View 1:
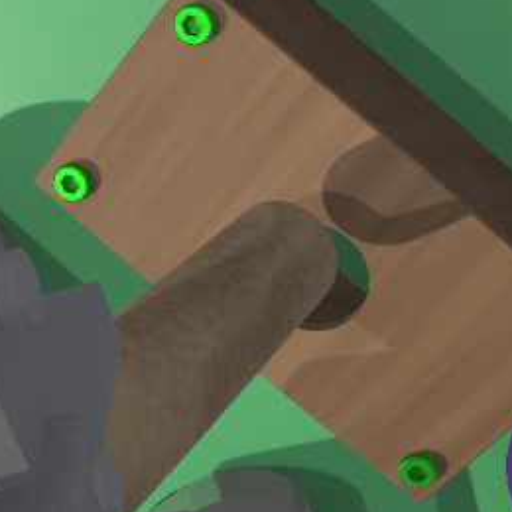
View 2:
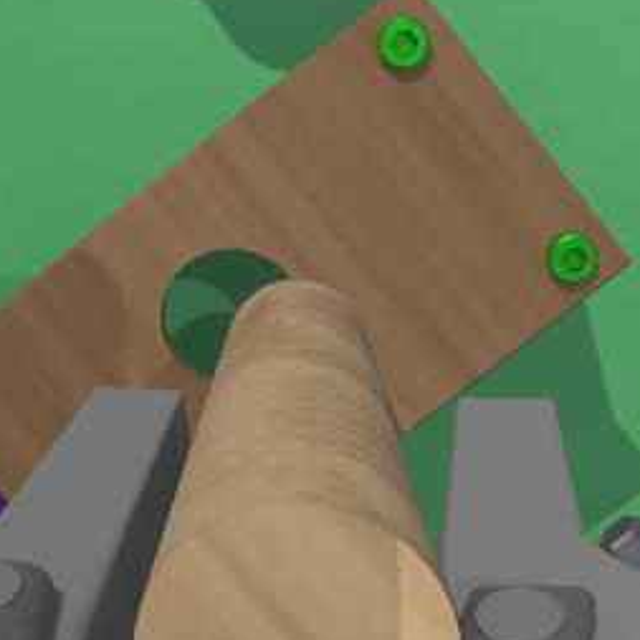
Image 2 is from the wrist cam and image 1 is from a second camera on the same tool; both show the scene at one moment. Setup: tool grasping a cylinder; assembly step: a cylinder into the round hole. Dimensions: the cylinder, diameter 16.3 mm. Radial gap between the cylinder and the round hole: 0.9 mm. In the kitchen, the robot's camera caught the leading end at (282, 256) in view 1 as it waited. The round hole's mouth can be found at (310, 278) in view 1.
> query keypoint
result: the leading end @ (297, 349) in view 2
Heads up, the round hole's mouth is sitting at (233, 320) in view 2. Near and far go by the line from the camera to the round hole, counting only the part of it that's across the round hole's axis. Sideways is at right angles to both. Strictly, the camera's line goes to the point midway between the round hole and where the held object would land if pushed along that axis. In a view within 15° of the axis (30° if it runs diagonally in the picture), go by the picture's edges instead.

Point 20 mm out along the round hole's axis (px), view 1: (281, 337)
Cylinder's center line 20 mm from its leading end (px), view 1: (225, 311)
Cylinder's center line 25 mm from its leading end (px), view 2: (297, 392)
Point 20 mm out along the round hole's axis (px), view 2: (214, 369)
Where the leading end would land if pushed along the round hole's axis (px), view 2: (303, 322)
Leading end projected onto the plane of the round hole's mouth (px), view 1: (299, 225)
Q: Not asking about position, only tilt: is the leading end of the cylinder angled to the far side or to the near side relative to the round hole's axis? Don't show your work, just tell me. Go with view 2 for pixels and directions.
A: Far side
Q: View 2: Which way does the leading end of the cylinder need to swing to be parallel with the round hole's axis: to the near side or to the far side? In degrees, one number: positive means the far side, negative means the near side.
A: -8
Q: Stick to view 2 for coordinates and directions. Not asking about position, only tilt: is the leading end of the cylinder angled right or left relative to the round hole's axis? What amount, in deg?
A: 1° left
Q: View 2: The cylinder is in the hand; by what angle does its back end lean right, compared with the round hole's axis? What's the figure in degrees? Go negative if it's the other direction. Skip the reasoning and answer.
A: 1
